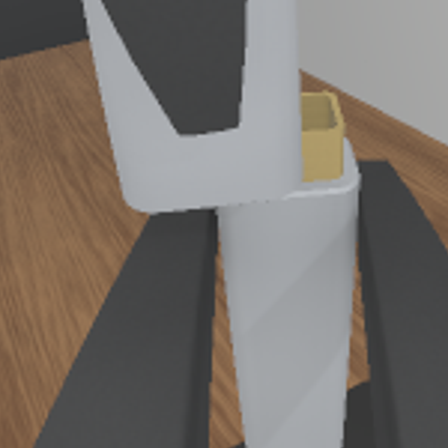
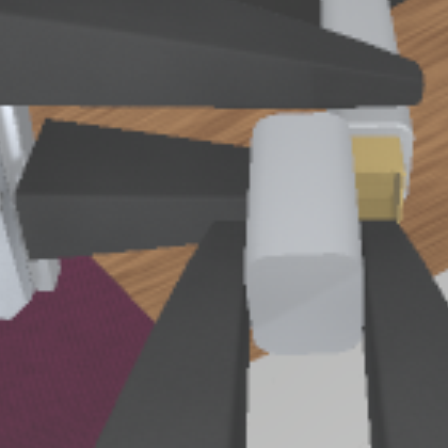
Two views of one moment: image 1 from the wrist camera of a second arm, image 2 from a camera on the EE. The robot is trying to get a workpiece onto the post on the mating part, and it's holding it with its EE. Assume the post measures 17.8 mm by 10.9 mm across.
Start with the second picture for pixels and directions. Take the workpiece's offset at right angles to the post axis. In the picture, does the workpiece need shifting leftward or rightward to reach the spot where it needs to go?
It needs shifting rightward.
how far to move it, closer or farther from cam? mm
farther, 12.2 mm
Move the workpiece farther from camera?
Yes
